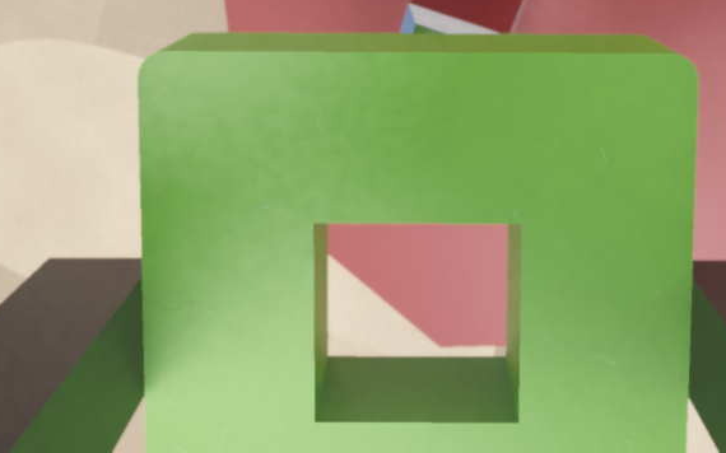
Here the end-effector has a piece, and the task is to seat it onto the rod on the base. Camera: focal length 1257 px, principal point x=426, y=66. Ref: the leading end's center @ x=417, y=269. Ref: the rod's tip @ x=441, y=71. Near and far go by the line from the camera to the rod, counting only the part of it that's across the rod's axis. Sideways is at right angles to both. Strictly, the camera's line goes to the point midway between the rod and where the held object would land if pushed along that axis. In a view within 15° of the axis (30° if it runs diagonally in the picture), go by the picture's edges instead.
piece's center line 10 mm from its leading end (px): x=417, y=297
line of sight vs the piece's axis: 16°
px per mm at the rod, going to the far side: 6.7
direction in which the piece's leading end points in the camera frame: [-0.01, -0.12, 0.99]
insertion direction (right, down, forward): [0.15, -0.23, 0.96]

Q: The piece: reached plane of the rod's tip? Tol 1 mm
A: no
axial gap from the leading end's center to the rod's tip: 45.8 mm
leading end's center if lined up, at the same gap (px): x=383, y=168
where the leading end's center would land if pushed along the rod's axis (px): x=466, y=149
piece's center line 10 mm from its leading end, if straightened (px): x=402, y=307

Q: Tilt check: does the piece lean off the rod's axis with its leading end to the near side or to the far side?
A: far side

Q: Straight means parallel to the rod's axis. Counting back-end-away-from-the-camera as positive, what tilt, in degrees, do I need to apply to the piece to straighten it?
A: 9 degrees

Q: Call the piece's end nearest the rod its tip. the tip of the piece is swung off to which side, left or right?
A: left

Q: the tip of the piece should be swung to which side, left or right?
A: right

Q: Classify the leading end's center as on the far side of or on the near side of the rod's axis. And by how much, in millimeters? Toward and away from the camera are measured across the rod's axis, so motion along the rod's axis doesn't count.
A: far side, 9.0 mm

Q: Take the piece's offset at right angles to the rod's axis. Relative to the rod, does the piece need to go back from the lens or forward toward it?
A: Forward toward the lens, 9.0 mm.

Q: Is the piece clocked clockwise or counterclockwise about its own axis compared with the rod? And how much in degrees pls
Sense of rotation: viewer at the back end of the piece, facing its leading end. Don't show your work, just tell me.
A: counterclockwise, 17°

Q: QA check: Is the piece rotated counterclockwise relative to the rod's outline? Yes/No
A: Yes
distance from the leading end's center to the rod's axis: 12.1 mm
